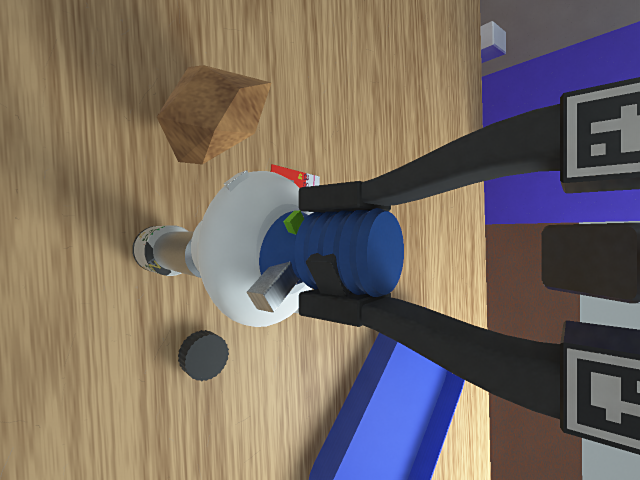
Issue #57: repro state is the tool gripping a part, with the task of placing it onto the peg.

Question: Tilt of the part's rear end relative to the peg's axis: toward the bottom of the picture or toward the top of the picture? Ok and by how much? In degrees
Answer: 1° up
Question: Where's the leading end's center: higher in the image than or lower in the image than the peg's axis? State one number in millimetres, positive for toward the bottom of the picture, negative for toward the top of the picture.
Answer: -4.3
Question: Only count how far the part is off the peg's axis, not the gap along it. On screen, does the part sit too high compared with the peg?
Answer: Yes
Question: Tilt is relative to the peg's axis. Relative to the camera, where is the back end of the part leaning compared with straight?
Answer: Away from the camera
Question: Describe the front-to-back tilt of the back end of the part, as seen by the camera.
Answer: Leaning away from the camera
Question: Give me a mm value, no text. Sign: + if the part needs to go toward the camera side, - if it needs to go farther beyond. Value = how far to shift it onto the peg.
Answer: -2.7
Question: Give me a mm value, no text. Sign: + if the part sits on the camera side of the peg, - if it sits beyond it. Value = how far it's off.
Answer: 2.7
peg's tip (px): [210, 255]
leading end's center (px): [221, 246]
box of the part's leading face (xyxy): [190, 212, 247, 281]
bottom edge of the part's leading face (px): [218, 281]
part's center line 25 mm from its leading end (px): [261, 248]
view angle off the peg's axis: 23°
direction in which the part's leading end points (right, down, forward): [-0.79, 0.00, 0.62]
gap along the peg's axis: 16.6 mm
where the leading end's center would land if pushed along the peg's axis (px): [206, 245]
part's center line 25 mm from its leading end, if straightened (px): [250, 248]
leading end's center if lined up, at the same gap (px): [226, 256]
